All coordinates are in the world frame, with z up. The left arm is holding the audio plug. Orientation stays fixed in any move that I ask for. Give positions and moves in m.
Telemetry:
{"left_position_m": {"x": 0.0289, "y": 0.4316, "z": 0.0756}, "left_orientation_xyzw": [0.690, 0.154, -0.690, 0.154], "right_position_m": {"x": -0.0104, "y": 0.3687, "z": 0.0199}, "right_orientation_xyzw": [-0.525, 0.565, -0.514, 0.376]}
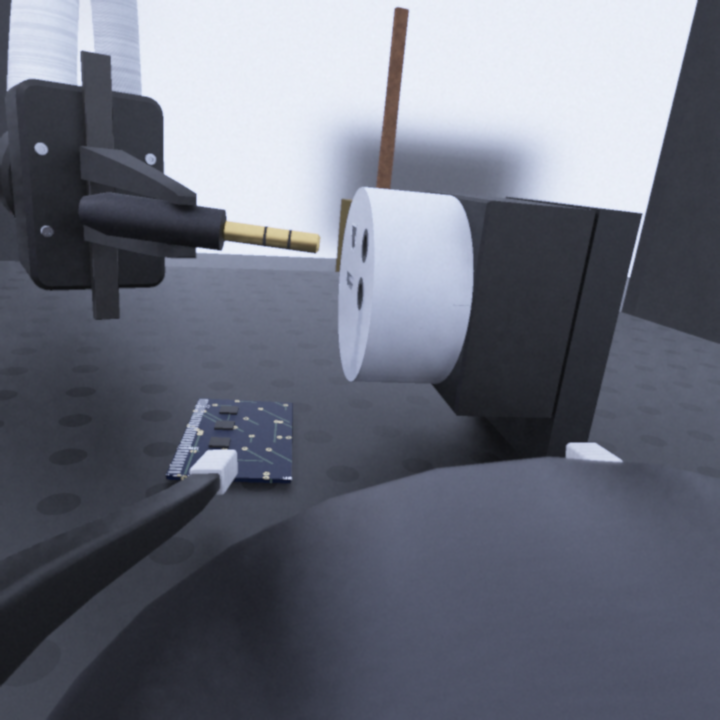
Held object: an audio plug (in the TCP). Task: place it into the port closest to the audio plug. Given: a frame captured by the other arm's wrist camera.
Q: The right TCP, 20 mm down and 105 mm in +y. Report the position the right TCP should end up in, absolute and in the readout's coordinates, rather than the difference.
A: {"x": -0.0104, "y": 0.4737, "z": -0.0001}
